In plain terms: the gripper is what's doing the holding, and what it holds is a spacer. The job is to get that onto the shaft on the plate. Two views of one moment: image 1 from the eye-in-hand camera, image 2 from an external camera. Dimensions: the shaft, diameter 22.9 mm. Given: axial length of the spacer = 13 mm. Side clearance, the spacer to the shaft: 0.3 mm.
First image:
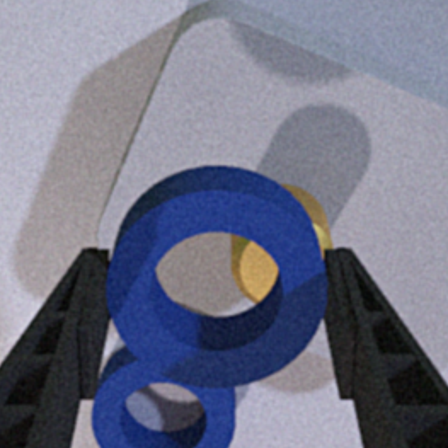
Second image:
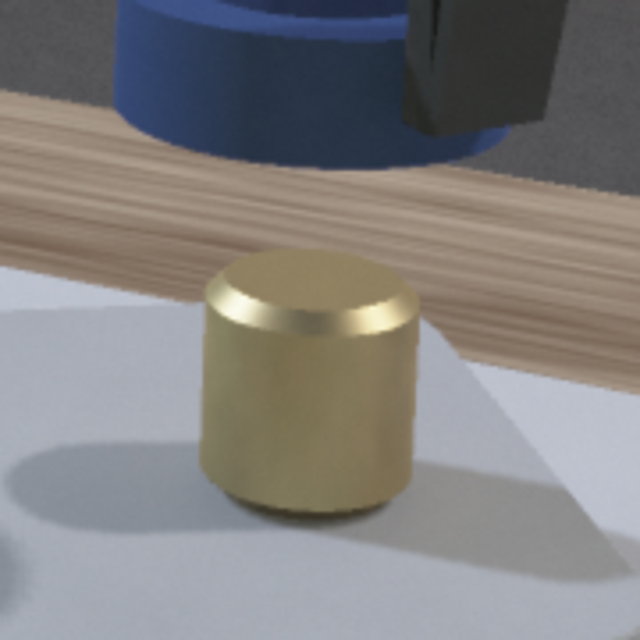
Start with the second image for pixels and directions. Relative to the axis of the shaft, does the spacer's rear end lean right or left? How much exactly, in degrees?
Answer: Right, 1 degree

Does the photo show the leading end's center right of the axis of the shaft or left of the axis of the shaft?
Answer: Left

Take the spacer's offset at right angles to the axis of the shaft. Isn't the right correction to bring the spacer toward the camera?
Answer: No

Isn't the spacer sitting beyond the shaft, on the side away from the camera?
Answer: No

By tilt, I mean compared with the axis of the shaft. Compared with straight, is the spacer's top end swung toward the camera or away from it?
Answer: The top end is swung away from the camera.

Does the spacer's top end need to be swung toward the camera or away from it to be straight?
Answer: The top end needs to be swung toward the camera.
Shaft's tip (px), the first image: (283, 267)
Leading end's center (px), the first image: (216, 261)
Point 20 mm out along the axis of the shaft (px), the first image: (288, 311)
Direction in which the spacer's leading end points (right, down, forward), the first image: [0.00, -0.33, 0.94]
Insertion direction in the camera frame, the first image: [0.01, -0.31, 0.95]
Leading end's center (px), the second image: (310, 113)
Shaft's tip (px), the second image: (312, 278)
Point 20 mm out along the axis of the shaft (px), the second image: (320, 98)
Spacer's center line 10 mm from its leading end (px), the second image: (315, 15)
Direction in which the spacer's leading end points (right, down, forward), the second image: [-0.03, 0.99, 0.17]
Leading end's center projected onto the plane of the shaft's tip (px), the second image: (301, 343)
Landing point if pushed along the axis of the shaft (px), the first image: (218, 213)

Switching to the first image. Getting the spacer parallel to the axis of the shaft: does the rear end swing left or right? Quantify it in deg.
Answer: Left, 1 degree
